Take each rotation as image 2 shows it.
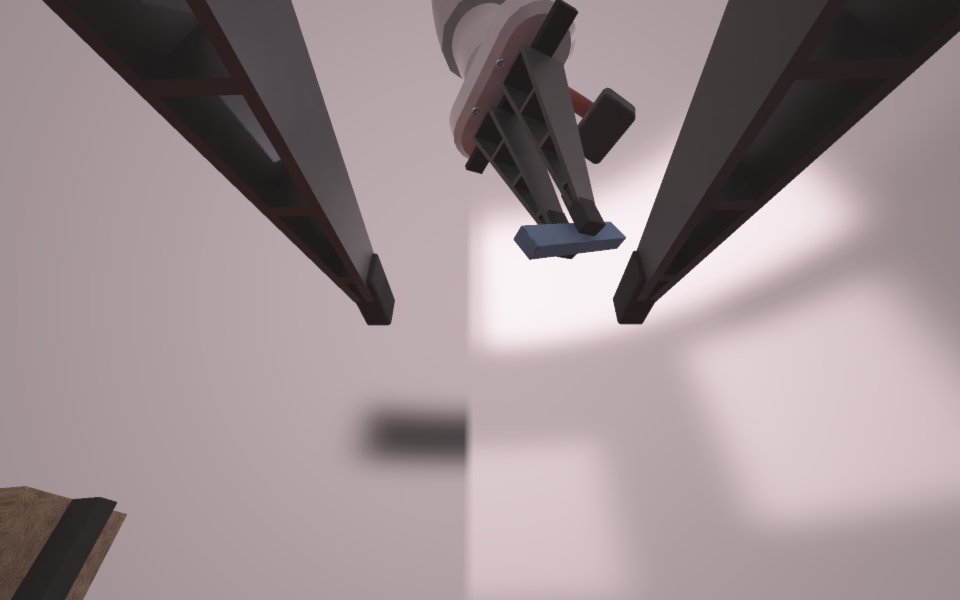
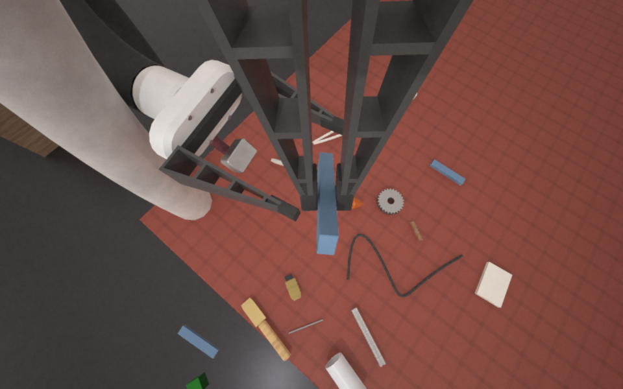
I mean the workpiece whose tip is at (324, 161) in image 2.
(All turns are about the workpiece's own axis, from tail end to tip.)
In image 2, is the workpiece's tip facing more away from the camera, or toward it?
Away
